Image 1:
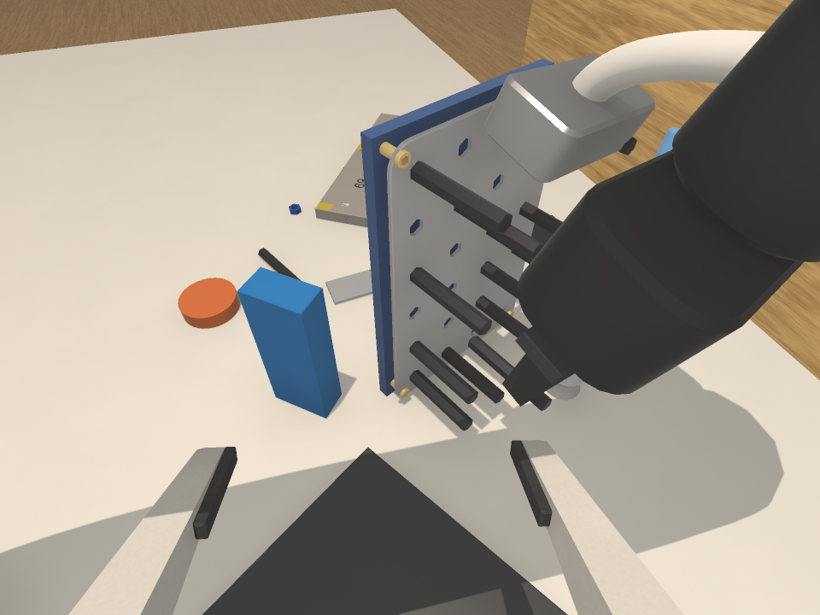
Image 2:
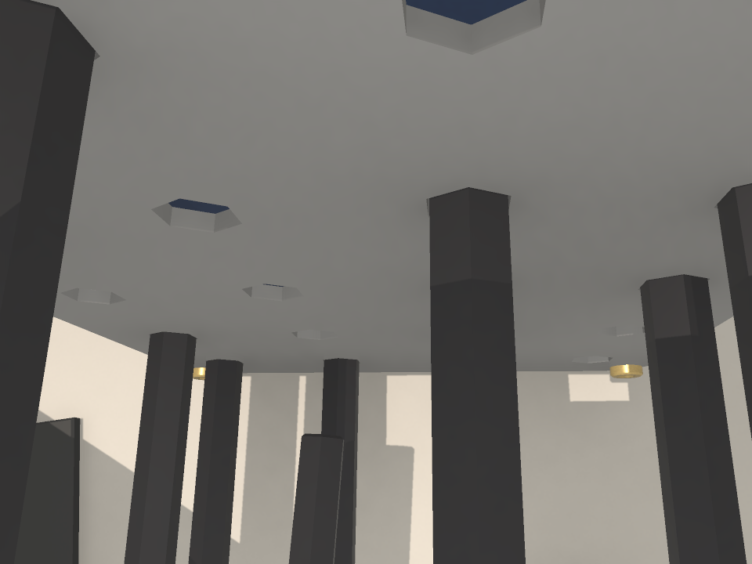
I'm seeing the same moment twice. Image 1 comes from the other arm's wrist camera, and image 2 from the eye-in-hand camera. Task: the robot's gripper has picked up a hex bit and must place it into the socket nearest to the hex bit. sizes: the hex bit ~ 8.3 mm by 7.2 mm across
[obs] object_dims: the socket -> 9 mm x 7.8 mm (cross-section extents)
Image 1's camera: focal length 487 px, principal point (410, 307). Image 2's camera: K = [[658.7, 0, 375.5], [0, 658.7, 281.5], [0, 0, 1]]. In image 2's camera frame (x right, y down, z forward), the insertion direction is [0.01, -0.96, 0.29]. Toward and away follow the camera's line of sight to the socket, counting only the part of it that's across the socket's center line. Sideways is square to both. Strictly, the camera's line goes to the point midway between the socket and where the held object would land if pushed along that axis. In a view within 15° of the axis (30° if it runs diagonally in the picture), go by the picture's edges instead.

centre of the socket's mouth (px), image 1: (448, 322)
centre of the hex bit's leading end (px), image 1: (472, 340)
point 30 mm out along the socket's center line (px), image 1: (486, 353)
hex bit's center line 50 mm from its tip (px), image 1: (538, 398)
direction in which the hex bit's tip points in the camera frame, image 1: [-0.62, -0.56, 0.55]
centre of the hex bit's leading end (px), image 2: (323, 435)
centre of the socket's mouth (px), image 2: (315, 334)
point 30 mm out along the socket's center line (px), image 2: (308, 509)
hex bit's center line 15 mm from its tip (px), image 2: (315, 526)
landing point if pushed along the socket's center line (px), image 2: (326, 336)
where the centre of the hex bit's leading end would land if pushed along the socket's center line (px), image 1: (450, 323)

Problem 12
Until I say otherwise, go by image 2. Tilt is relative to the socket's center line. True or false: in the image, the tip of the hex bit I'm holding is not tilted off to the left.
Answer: True

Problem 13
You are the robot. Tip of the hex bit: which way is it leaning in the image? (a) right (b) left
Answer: a

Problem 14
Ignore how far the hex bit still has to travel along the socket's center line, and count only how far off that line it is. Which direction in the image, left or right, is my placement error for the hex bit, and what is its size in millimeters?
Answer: Right, 2.2 mm

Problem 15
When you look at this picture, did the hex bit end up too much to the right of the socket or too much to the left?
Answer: right

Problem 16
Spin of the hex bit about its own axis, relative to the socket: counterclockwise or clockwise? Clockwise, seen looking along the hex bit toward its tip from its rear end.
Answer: clockwise

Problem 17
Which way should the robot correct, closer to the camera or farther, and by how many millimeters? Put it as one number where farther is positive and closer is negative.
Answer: -1.3 mm

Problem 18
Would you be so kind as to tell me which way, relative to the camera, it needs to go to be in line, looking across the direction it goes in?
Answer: Toward the camera
